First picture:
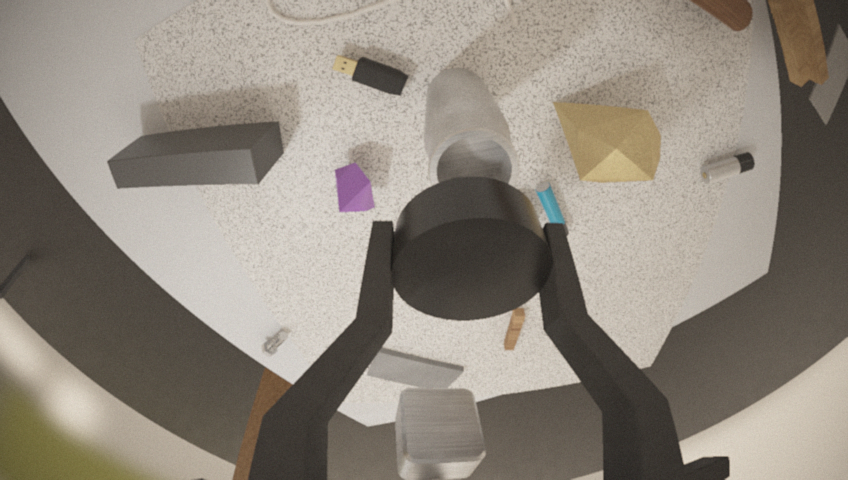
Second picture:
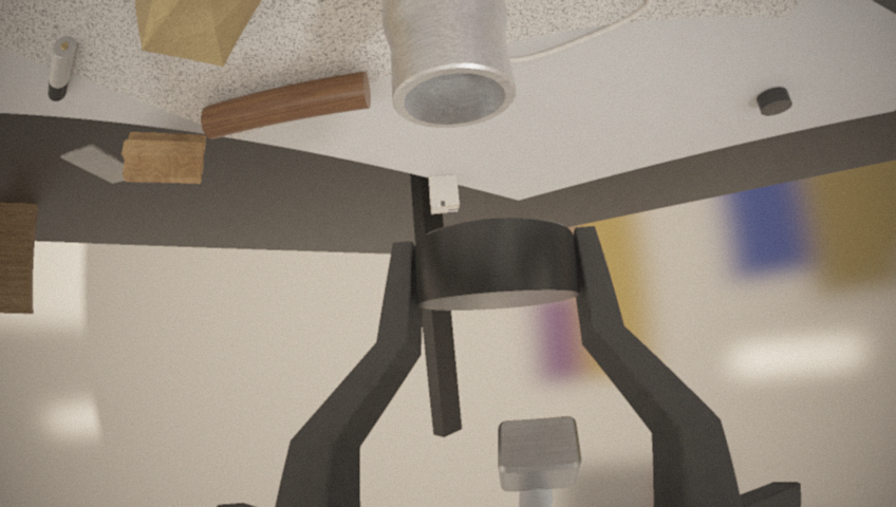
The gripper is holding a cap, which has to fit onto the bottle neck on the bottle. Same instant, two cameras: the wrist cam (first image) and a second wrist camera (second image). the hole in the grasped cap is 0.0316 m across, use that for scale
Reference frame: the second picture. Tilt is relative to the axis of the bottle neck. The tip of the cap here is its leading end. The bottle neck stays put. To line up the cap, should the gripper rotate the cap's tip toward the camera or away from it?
Rotate the tip 7° toward the camera.
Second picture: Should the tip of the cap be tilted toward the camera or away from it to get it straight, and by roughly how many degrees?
Toward the camera, 7°
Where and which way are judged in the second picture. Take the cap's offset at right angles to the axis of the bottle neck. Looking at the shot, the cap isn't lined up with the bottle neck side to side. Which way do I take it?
Left
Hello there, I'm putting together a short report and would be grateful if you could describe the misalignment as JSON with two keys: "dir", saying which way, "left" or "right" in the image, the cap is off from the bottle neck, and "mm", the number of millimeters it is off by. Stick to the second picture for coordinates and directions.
{"dir": "right", "mm": 5.3}
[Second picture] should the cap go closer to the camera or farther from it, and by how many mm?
closer to the camera, 0.9 mm
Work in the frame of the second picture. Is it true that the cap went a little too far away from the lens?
Yes
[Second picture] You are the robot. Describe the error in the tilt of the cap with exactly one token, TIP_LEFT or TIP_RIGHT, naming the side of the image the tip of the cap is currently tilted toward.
TIP_RIGHT
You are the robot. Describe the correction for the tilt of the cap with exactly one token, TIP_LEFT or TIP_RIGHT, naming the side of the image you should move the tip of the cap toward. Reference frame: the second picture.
TIP_LEFT
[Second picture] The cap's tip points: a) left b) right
b
